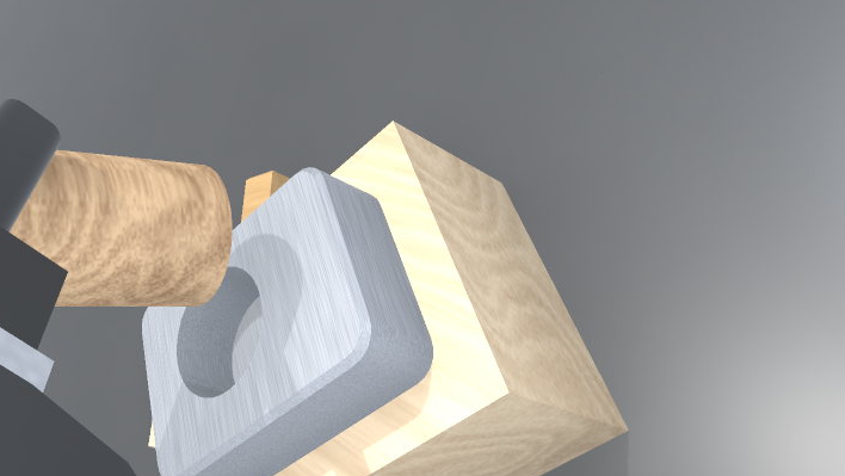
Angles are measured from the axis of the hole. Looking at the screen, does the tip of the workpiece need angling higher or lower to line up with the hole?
Lower

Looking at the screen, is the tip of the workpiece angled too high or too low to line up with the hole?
Too high

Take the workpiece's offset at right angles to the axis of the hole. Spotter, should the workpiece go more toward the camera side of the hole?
No

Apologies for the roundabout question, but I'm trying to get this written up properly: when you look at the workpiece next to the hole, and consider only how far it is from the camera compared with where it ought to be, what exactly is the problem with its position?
It's too close to the camera

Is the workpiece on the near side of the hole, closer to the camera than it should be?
Yes

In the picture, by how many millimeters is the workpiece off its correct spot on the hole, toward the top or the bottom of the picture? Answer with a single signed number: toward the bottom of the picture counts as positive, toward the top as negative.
-18.0 mm

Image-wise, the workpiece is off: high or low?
High

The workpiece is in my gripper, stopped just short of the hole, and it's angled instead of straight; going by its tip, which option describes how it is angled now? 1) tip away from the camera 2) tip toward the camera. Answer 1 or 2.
2

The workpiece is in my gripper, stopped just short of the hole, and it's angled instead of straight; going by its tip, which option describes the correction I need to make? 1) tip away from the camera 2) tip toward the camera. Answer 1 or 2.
1
